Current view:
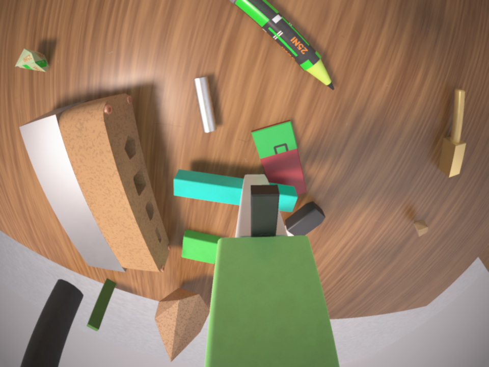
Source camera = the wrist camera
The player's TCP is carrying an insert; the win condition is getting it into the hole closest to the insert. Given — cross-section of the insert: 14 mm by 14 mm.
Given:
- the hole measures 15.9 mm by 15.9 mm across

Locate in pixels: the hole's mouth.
(140, 181)

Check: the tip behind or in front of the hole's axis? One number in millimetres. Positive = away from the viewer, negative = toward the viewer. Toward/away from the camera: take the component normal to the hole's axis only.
-1.2

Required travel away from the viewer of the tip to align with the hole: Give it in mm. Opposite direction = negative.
1.2

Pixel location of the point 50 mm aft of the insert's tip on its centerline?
(247, 192)

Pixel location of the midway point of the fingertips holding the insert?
(254, 187)

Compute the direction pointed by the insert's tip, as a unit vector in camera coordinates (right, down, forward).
[-0.99, -0.15, -0.09]

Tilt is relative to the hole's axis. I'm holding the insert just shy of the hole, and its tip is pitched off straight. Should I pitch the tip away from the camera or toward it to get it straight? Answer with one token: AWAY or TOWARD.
AWAY

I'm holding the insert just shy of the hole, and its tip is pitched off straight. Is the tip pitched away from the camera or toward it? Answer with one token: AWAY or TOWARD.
TOWARD

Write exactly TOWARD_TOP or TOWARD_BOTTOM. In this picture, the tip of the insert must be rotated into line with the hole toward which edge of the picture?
TOWARD_BOTTOM

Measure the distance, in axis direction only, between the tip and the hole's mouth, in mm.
29.6 mm

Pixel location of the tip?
(176, 182)

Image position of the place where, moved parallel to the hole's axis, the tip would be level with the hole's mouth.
(139, 182)

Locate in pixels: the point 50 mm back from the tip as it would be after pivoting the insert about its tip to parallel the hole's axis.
(248, 180)
